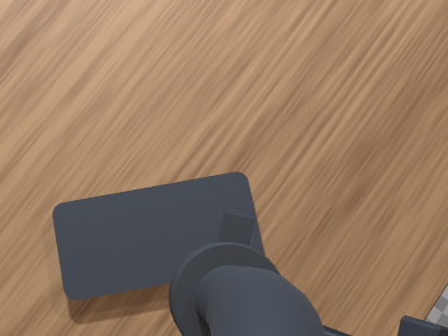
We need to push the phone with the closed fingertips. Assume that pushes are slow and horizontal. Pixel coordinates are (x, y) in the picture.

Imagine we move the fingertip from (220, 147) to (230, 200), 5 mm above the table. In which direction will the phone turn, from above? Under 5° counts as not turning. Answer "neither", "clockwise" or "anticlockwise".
clockwise
